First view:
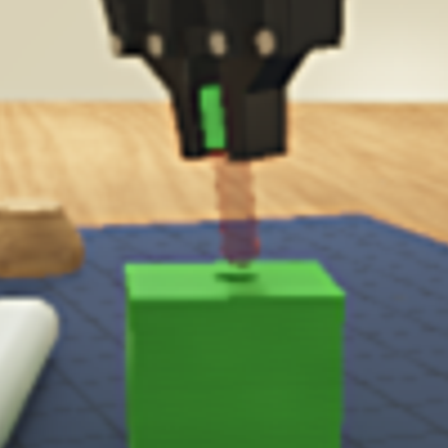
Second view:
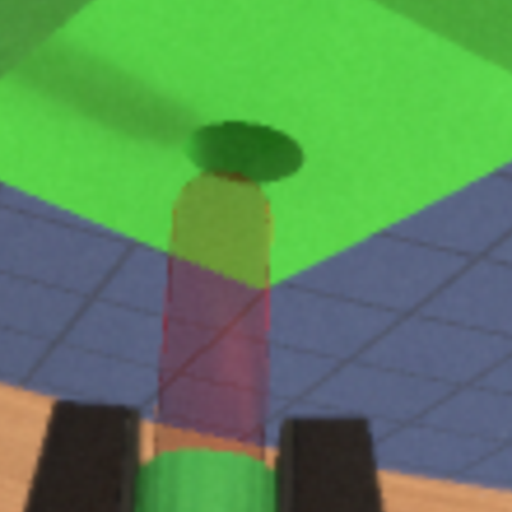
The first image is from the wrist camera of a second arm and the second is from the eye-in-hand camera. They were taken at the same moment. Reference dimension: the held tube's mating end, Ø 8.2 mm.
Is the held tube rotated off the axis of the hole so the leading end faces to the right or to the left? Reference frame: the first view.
Right

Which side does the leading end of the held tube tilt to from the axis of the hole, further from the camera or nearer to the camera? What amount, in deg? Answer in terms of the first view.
Further, 1°

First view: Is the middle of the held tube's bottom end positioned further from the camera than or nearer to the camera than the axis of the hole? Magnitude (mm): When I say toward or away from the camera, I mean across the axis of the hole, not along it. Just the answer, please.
Nearer, 1 mm
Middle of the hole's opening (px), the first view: (236, 277)
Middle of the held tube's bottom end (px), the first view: (243, 267)
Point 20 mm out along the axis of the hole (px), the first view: (237, 188)
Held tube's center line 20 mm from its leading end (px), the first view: (233, 178)
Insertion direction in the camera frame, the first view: [-0.02, 0.98, 0.20]
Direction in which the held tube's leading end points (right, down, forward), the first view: [0.09, 0.97, 0.22]
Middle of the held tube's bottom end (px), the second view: (224, 179)
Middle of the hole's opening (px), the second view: (244, 153)
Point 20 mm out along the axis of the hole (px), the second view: (219, 369)
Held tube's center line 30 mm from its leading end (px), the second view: (206, 507)
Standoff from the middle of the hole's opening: 2 mm
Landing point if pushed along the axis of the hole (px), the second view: (227, 156)
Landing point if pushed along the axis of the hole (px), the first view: (242, 277)

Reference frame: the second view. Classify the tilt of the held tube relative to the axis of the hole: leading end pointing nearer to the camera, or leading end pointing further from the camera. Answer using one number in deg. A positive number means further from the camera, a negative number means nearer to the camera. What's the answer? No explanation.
6

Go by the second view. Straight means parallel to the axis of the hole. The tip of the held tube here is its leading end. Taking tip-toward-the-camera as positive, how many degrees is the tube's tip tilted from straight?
-6 degrees
